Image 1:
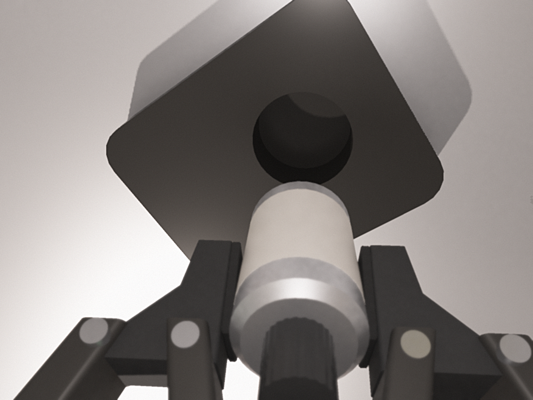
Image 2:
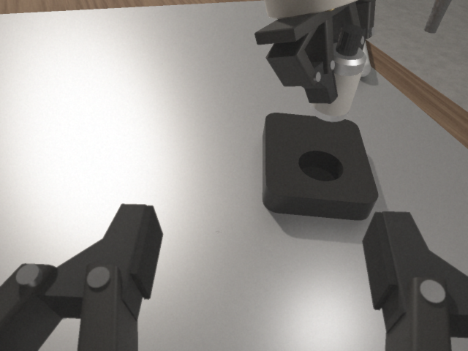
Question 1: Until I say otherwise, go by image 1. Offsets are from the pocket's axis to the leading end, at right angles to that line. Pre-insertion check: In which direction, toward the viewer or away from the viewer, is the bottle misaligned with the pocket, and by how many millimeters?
Away from the viewer, 4.8 mm
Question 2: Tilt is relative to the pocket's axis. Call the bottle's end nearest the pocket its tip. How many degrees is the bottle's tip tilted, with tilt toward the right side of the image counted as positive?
-2°
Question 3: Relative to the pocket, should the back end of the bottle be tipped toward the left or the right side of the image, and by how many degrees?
Toward the left side, 2 degrees
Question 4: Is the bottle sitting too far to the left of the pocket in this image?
No
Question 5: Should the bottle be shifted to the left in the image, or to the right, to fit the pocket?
It should be shifted to the left.
